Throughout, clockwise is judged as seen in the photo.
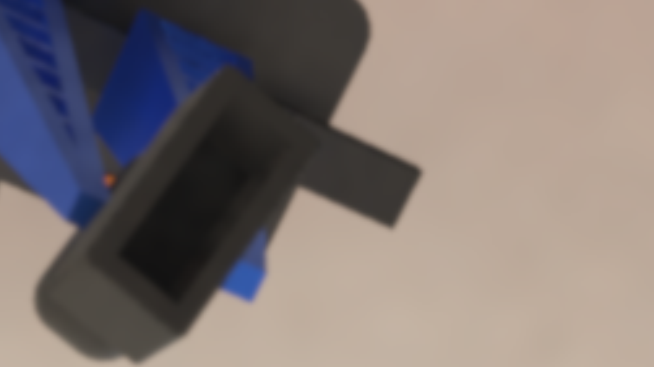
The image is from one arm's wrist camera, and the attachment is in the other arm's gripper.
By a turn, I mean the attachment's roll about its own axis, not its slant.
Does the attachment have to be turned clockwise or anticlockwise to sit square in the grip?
Anticlockwise

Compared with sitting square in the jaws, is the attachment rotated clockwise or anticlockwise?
Clockwise
